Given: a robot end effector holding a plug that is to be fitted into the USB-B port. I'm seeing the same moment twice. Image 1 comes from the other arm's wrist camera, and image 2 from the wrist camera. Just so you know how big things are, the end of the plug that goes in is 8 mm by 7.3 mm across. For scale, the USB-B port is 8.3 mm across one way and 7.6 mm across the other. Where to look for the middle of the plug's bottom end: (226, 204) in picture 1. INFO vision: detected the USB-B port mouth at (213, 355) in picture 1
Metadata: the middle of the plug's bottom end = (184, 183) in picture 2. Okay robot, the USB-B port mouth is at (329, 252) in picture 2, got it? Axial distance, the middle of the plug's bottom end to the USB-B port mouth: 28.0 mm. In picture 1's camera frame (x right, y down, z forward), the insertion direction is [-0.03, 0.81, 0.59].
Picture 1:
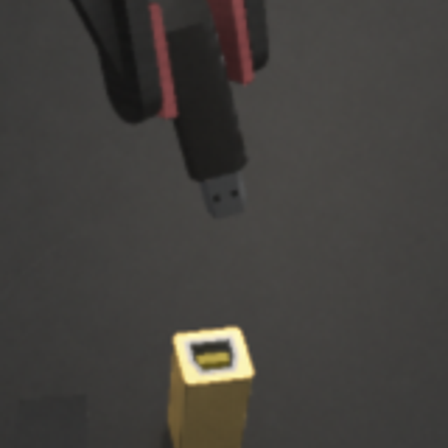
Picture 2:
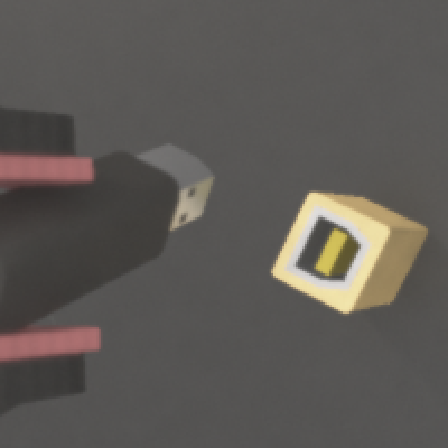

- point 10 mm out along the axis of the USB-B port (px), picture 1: (217, 321)
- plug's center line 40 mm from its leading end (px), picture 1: (184, 40)
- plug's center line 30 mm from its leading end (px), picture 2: (52, 242)
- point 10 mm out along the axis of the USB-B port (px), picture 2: (309, 253)
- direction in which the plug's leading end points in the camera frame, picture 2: [0.55, -0.30, 0.78]
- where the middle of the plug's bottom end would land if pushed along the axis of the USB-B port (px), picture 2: (257, 190)
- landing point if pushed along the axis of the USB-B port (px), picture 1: (215, 304)
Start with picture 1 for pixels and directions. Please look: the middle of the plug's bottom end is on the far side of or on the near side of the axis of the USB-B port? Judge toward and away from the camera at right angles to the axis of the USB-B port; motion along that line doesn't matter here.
far side
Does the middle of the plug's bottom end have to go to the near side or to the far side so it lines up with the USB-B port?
near side
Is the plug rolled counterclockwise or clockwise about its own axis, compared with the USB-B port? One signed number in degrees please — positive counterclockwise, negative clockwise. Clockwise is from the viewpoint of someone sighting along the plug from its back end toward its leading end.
0
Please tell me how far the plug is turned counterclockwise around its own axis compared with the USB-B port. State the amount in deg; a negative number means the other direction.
0
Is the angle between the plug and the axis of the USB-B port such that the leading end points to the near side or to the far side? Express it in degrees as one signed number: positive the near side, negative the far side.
-5
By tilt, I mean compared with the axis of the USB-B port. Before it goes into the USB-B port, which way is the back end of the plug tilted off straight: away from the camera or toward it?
The back end is tilted 5° toward the camera.
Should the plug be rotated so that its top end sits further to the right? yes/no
yes
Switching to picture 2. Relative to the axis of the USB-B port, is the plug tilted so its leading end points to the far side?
no
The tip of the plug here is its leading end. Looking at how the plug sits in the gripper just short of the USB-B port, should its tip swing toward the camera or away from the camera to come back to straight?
Its tip should swing 6° away from the camera.
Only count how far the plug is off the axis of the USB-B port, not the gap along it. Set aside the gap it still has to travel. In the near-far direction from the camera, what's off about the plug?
It's too far from the camera.
